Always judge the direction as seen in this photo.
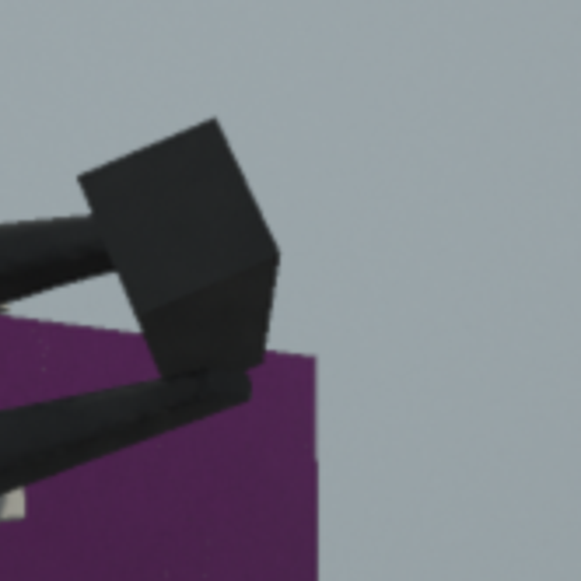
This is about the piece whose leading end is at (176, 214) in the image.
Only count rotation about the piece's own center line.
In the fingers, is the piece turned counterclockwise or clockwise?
counterclockwise
